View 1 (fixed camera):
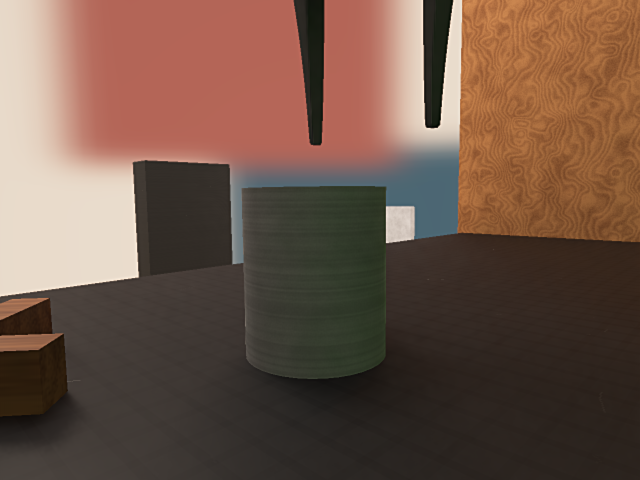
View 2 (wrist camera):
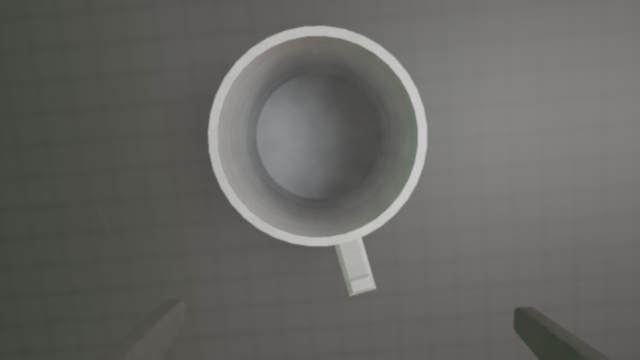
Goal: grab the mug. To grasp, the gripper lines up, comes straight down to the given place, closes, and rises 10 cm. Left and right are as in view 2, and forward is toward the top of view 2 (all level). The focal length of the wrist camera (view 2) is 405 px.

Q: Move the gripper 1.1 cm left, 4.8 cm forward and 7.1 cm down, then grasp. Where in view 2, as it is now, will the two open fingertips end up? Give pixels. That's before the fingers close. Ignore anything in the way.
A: [206, 148] and [425, 153]

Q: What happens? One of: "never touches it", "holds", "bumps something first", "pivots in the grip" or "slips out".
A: holds
